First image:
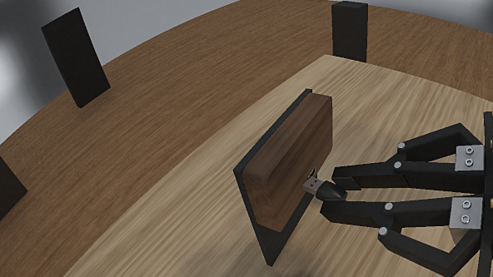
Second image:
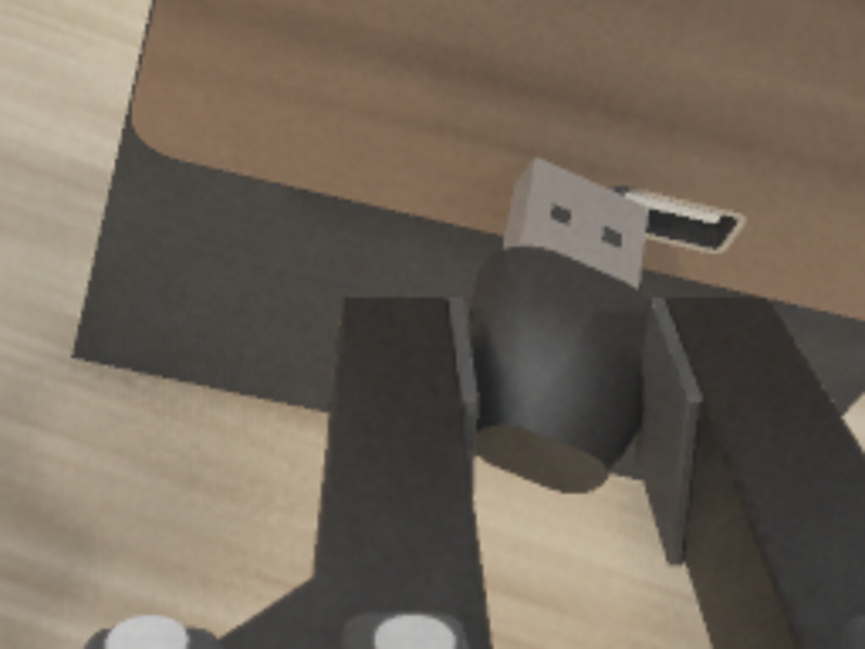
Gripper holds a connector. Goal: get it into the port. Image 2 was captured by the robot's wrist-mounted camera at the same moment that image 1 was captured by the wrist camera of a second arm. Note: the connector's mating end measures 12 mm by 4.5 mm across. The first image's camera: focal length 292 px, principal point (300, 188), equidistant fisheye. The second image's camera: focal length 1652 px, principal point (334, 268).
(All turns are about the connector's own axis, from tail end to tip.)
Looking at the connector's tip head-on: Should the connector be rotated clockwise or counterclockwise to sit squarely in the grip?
Clockwise
